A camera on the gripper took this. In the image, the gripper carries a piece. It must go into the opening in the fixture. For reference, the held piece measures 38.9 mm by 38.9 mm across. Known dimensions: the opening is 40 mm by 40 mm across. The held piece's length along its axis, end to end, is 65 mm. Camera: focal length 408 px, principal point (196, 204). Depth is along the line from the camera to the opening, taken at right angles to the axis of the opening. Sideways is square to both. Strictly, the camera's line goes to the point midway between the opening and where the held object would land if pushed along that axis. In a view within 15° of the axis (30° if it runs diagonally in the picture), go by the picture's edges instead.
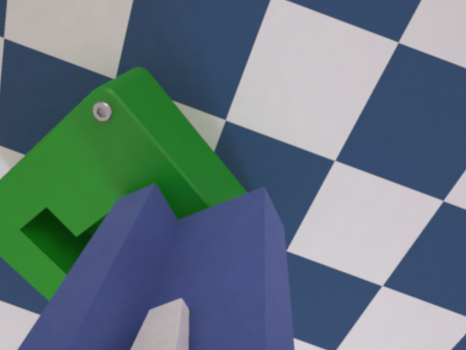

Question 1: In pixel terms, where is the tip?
(209, 231)

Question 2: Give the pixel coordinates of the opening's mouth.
(106, 243)

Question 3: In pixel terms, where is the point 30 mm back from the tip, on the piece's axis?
(194, 304)

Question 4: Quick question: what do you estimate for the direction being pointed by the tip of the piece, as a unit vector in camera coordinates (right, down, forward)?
[0.14, -0.48, 0.87]

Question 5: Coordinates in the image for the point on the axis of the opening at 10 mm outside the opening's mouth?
(94, 262)

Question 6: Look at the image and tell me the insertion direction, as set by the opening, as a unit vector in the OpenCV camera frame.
[0.15, -0.45, 0.88]

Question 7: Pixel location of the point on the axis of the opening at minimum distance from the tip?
(103, 247)

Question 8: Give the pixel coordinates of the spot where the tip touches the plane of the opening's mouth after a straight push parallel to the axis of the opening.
(210, 227)

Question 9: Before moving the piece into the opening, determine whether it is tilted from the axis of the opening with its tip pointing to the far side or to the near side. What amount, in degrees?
near side, 1°

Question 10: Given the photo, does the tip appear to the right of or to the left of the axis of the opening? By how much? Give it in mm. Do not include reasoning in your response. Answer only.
right, 26 mm

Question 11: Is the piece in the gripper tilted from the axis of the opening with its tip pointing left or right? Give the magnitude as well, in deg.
left, 1°

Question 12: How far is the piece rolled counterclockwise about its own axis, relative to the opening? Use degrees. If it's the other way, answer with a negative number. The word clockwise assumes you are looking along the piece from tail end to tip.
-12

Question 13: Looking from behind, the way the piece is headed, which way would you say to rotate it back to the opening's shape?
Counterclockwise.

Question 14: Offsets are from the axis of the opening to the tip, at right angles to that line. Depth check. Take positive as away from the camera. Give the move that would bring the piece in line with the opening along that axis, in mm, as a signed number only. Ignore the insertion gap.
+21

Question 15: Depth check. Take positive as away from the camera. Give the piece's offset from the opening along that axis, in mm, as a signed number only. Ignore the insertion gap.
-21
